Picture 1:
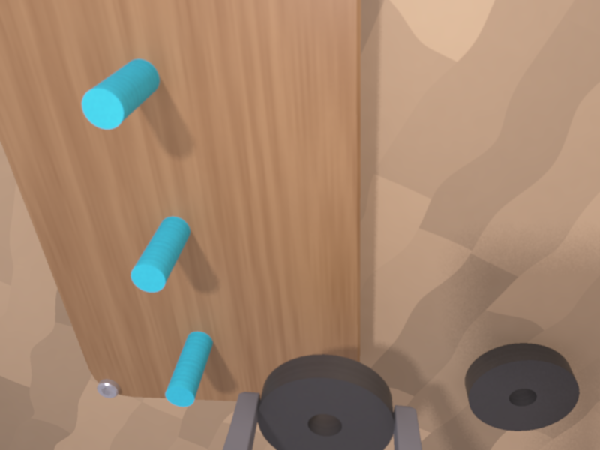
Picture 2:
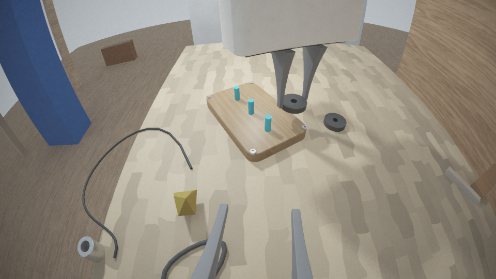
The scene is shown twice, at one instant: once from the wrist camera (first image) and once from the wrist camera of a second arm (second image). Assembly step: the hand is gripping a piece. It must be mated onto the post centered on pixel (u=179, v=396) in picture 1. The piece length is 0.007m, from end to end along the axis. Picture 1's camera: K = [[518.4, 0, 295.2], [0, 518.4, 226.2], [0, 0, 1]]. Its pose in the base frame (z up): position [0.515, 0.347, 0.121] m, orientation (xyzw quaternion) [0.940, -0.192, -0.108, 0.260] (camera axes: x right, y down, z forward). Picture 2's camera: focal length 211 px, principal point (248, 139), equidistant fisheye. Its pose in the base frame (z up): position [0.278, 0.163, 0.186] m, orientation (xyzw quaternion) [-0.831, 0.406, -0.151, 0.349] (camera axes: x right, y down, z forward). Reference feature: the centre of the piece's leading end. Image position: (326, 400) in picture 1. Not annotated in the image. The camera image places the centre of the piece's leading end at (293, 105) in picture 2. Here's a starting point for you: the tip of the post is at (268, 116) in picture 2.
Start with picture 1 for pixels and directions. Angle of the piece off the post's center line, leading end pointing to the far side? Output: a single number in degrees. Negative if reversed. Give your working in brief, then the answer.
If it were straight, the piece would be seen about 51° from end-on
It's seen about 50° from end-on
Its tail end leans 51 - 50 = 1° to the near side, so its leading end points to the far side
Final answer: 1
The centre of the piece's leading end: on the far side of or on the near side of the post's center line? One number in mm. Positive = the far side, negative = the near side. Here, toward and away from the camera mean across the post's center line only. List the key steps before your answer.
Picture 1: leading end at (326, 400), post at (179, 396)
Picture 2: leading end at (293, 105), post at (268, 116)
Let g be the gap along the axis, d the offset away from picture 1's camera, and s the offset to the right in picture 1
s ≈ 36.6 mm
In picture 1 it looks -9.6 mm out along the axis: 0.8 g + 0.59 d - 0.09 s = -9.6
In picture 2 it looks 14.9 mm out along the axis: 0.78 g - 0.59 d + 0.23 s = 14.9
Solving: g = 0.1 mm, d = -10.8 mm
Final answer: -10.8
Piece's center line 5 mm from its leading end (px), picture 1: (325, 416)
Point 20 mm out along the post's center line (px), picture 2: (268, 102)
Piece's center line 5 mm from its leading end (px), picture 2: (293, 102)
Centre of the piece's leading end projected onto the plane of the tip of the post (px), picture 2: (293, 106)
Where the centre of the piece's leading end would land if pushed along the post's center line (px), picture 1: (326, 399)
